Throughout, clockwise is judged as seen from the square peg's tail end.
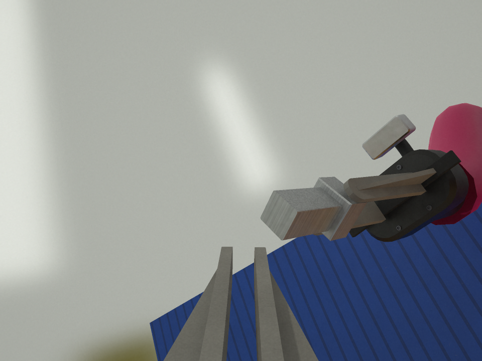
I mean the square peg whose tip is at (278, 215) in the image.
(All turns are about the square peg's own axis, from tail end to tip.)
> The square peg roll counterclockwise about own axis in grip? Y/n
no
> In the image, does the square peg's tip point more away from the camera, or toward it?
toward
